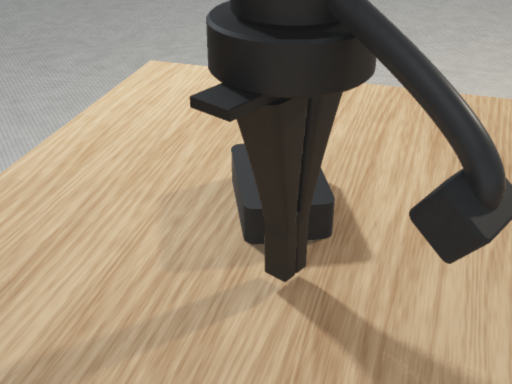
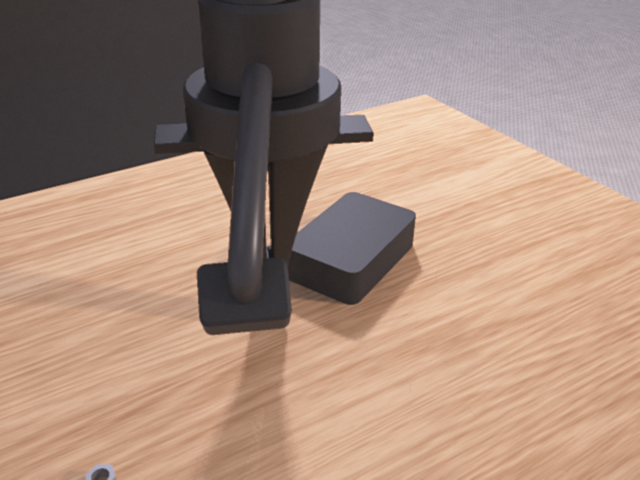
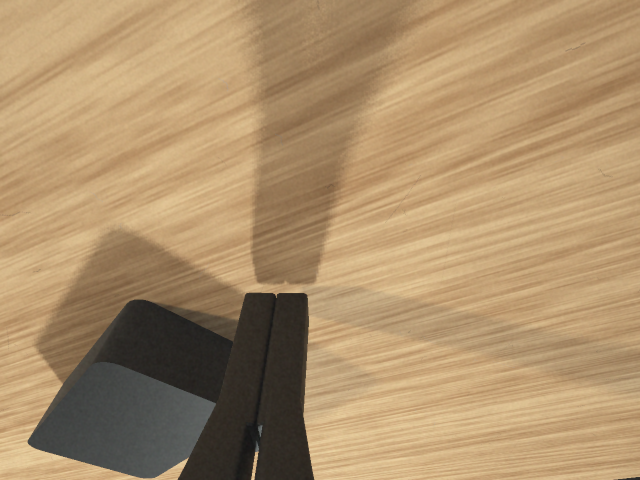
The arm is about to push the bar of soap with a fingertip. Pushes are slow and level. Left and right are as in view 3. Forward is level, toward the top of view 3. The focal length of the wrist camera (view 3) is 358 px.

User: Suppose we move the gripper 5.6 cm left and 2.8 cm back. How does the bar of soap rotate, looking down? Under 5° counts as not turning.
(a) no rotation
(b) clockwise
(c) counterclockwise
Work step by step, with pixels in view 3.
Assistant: The push goes from (278, 308) to (141, 352).
In view 3, it goes mostly left.
The center of mass is at (143, 400). Projected to the push's height, it's at (148, 390).
The push's line passes above the center of mass.
Pushing left, above the center of mass, turns it counterclockwise.
Answer: c

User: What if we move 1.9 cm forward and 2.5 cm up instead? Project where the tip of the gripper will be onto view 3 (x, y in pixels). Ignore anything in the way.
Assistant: (261, 333)

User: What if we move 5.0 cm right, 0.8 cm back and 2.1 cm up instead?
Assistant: (432, 380)
